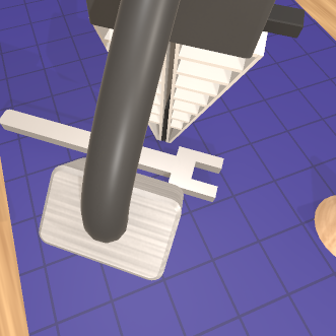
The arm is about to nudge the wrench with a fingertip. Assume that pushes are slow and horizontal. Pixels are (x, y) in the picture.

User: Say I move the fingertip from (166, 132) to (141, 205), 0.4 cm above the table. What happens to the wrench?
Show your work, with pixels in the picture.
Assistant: In the picture, it goes mostly down.
The center of mass is at (115, 150).
The push's line passes right of the center of mass.
Pushing down, right of the center of mass, turns it clockwise.
Answer: It slides, and turns clockwise by about 30° (seen from above).
